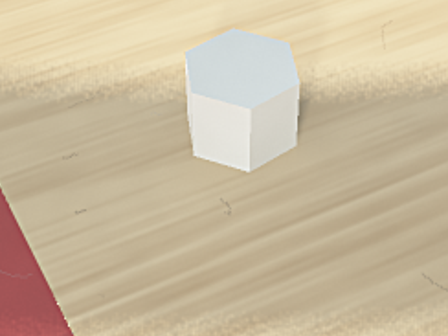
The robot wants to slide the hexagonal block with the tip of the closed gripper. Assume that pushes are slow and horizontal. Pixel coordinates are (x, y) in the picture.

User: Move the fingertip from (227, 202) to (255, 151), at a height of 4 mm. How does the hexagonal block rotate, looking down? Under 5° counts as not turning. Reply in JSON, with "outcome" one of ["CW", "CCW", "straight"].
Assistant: {"outcome": "CCW"}
